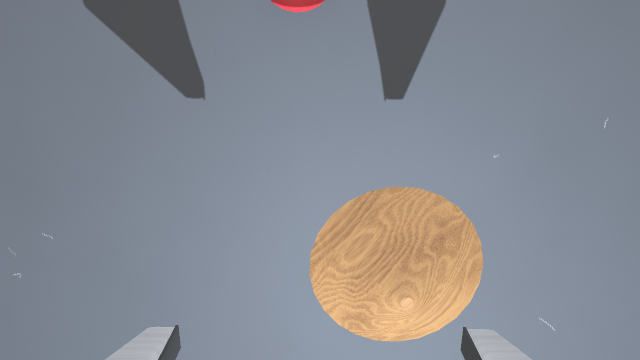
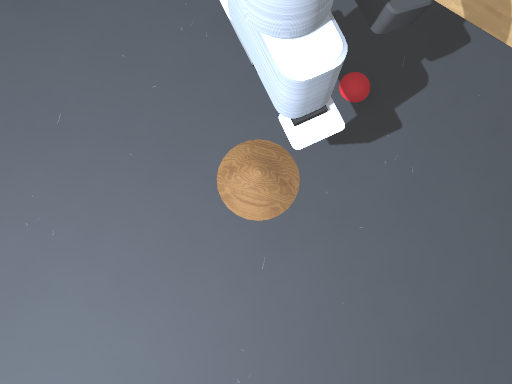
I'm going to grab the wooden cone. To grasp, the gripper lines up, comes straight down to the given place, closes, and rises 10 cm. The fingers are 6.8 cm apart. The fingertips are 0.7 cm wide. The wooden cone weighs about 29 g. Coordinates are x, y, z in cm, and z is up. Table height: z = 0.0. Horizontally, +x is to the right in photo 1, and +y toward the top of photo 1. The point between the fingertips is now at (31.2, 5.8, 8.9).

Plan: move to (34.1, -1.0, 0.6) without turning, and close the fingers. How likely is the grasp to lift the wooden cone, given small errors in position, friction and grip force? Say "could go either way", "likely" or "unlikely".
unlikely
